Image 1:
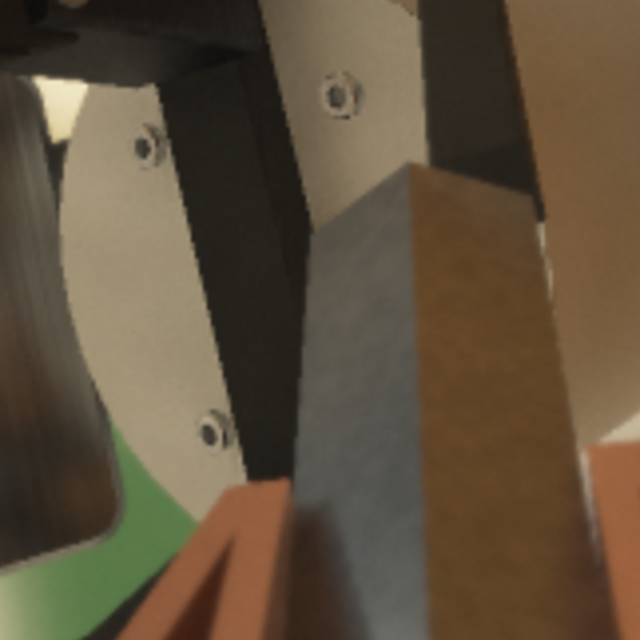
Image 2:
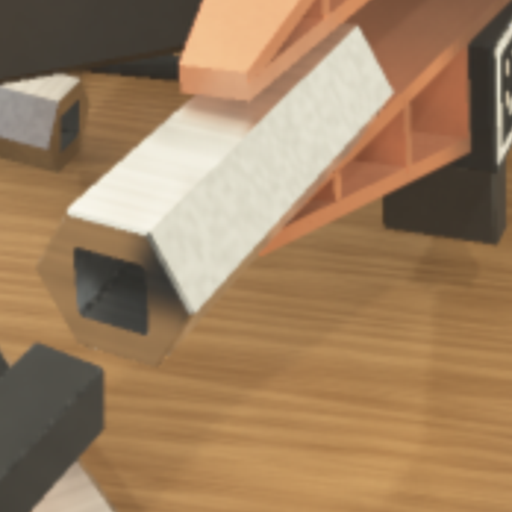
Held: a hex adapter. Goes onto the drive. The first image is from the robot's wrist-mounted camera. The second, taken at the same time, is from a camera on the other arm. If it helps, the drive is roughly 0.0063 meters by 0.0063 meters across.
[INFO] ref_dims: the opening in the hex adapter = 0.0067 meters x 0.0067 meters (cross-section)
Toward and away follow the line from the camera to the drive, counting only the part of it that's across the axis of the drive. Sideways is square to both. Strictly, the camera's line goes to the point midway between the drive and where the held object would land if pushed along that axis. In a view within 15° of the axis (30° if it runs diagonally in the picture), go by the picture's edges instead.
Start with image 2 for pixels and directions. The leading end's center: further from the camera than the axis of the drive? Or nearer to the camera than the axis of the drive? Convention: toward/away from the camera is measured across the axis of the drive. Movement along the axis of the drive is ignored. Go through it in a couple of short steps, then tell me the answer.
Image 2: leading end at [110, 291], drive at [68, 387]
Image 1: leading end at [432, 266], drive at [487, 193]
Let g be the gap along the axis, d the offset away from image 2's camera, and s the offset to the right in image 2
s ≈ -2.9 mm
In image 2 it looks 7.6 mm out along the axis: 0.76 g - 0.65 d - 0.01 s = 7.6
In image 1 it looks -3.8 mm across the axis (right is positive): 0.75 d + 0.67 s = -3.8
Solving: g = 7.8 mm, d = -2.5 mm
Answer: nearer
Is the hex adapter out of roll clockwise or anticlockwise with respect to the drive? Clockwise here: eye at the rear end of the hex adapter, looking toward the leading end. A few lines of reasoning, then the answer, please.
Across its leading end, its midline runs from [37, 270] to [188, 313]
Matched to the drive, that would run from [37, 264] to [188, 319]
So it's rolled about 5° clockwise
Answer: clockwise
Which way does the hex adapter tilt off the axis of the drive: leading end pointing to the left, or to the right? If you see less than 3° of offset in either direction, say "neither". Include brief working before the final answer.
Leading end at [110, 291]
30 mm back along its center line: [274, 127]
If it were straight, that would be at [274, 127]
The difference has a component of 0.0 px to the left
At about 10.63 px/mm, that's 0.0 / 10.63 = 0.0 mm
Its rear end leans asin(0.0 / 30) = 0° that way
Answer: neither
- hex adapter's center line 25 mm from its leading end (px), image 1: [453, 595]
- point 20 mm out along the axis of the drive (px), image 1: [514, 400]
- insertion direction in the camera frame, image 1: [-0.02, -0.43, 0.90]
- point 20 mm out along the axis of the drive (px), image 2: [192, 257]
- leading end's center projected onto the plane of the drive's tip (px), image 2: [57, 344]
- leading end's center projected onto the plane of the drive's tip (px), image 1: [428, 194]
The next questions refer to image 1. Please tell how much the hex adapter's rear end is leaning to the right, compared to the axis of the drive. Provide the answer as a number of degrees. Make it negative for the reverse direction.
0
